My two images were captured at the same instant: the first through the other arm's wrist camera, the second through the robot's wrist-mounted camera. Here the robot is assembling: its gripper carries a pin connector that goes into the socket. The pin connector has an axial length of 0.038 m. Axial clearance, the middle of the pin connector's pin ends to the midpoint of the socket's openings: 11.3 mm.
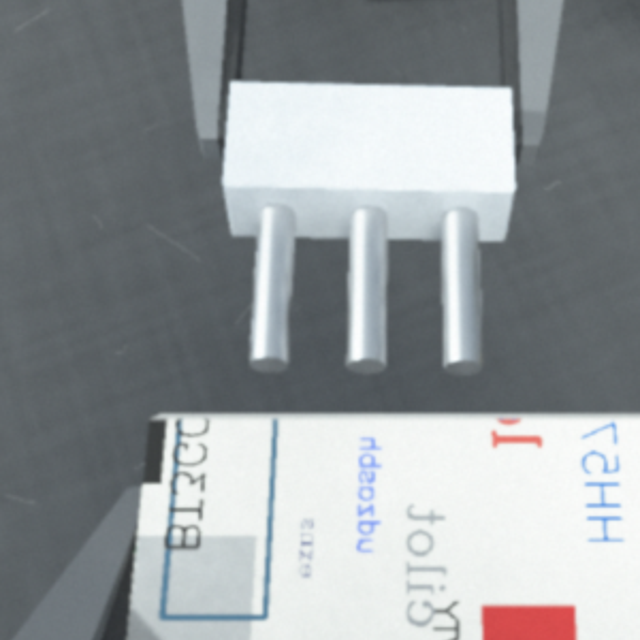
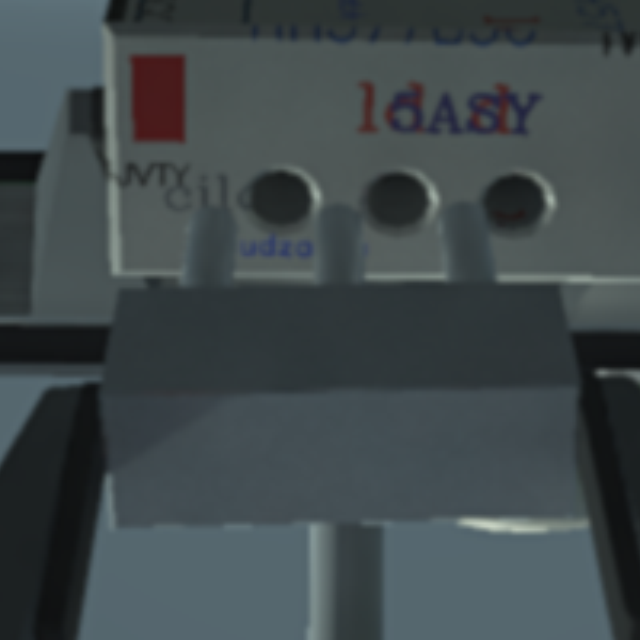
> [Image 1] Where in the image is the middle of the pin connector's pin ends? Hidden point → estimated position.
(366, 366)
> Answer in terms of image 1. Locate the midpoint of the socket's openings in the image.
(417, 441)
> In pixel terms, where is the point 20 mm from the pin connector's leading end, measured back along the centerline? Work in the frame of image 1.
(368, 226)
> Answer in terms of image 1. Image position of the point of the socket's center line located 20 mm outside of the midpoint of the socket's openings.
(417, 290)
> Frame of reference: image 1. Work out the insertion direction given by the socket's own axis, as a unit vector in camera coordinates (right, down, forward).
[0.00, 0.89, -0.45]
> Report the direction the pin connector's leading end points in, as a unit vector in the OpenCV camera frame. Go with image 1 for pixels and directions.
[0.00, 0.89, -0.45]
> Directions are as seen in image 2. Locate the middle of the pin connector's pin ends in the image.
(338, 224)
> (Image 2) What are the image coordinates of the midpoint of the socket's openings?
(398, 203)
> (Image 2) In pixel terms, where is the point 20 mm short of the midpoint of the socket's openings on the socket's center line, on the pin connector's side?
(406, 304)
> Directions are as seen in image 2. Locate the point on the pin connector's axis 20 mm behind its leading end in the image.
(340, 335)
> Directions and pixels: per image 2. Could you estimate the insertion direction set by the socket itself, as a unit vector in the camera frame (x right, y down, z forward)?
[-0.04, -0.45, 0.89]
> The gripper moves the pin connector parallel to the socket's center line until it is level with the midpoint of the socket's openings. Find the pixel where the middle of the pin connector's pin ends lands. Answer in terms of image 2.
(337, 171)
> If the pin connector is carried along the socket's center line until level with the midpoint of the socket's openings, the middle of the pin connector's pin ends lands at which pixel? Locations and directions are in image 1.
(364, 452)
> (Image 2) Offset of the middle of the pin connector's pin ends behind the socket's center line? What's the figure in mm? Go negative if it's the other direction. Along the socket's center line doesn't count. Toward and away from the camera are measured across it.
-4.0
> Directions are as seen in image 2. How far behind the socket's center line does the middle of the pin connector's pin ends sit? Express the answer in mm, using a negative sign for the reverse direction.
-4.0
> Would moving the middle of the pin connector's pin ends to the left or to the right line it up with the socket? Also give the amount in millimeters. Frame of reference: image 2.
6.1 mm right
